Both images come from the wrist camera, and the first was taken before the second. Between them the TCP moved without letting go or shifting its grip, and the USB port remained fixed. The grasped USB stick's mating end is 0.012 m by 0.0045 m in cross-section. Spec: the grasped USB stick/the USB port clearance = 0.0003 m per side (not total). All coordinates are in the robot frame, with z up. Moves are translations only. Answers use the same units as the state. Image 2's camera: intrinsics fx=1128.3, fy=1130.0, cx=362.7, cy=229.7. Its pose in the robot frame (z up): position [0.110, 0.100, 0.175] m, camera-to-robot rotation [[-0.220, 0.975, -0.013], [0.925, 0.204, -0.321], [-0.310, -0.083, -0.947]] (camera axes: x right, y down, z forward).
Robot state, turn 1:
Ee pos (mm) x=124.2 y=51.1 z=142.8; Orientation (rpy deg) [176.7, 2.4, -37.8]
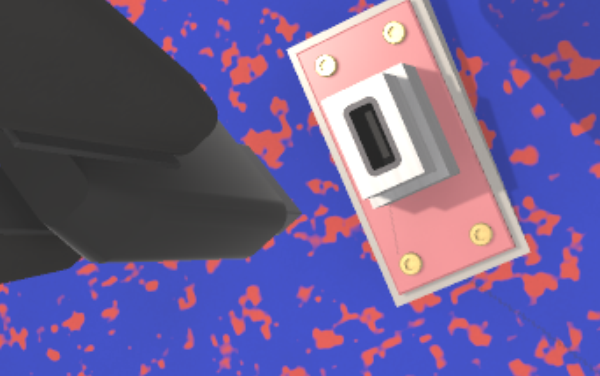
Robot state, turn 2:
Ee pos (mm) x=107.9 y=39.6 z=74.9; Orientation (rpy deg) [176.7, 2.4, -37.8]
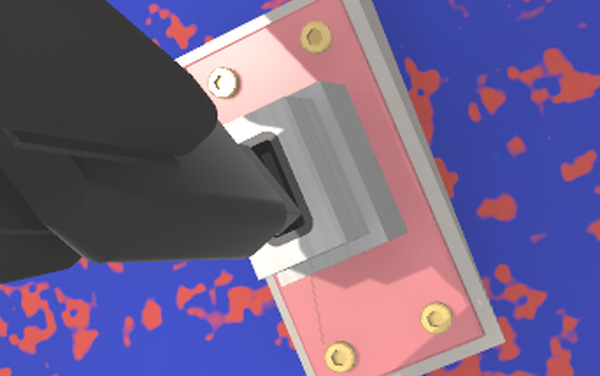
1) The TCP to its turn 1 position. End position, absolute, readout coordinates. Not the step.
x=124.2 y=51.1 z=142.8
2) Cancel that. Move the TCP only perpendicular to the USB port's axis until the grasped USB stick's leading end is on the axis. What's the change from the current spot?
x=0.0 y=0.0 z=0.0
